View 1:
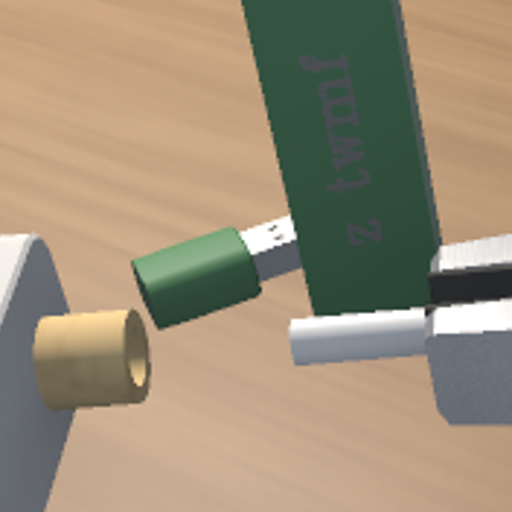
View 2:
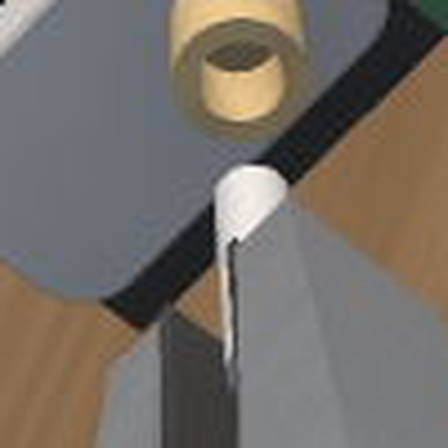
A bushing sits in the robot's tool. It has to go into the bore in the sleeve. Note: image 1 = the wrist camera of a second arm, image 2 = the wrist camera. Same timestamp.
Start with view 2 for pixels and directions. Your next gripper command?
It's lined up and straight, so guide it straight in.
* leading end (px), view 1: (294, 342)
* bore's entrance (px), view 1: (137, 356)
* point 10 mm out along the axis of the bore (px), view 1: (199, 350)
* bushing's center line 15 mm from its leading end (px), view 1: (389, 334)
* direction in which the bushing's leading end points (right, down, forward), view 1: [-1.00, 0.08, 0.03]
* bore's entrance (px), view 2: (241, 81)
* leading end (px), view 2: (252, 198)
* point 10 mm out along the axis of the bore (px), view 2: (245, 125)
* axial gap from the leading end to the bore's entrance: 25 mm
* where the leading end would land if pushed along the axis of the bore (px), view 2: (240, 81)
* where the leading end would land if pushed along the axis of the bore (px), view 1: (137, 356)

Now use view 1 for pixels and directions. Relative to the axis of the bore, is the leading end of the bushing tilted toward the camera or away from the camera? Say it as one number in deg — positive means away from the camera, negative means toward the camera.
0
